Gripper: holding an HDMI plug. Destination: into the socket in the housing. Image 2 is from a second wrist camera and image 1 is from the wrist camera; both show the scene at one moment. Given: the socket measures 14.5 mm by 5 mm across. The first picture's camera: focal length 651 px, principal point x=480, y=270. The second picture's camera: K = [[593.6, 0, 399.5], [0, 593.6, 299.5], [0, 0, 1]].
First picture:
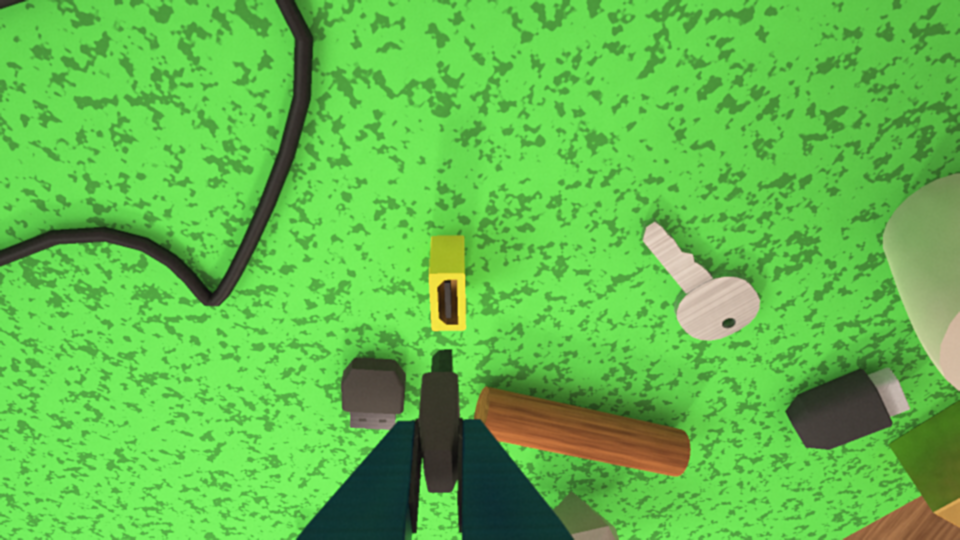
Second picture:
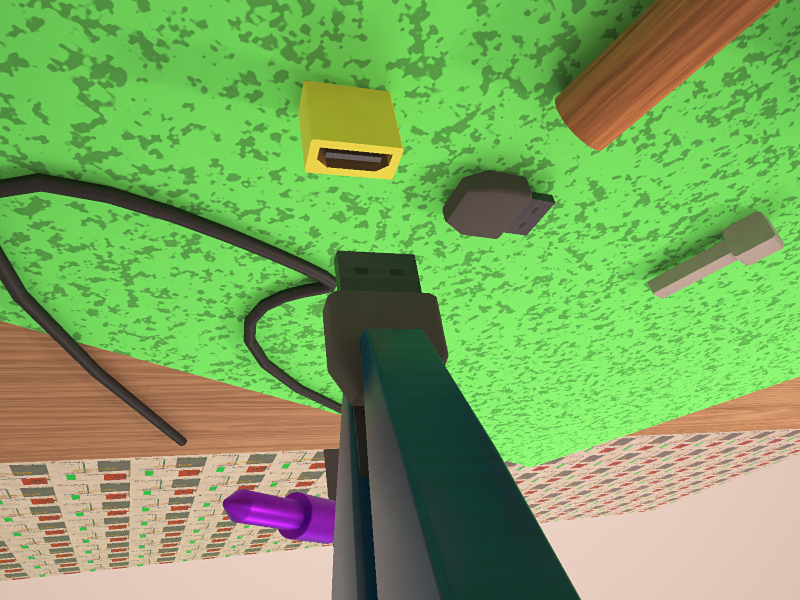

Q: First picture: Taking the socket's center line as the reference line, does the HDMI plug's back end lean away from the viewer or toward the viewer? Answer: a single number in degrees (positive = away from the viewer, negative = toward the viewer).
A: -1
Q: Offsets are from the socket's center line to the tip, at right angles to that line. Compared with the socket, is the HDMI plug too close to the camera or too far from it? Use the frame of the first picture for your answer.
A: Too far
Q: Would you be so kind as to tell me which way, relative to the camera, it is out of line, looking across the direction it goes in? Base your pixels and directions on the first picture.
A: Away from the camera
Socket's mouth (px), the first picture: x=447, y=303
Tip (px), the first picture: x=443, y=372
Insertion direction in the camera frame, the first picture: [-0.03, -0.59, 0.81]
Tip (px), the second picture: x=373, y=259
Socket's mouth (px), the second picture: x=354, y=160
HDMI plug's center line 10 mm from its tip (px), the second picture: x=380, y=307
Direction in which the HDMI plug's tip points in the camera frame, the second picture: [-0.14, -0.85, 0.51]
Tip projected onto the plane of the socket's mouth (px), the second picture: x=356, y=163
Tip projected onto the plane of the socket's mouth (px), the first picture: x=444, y=305
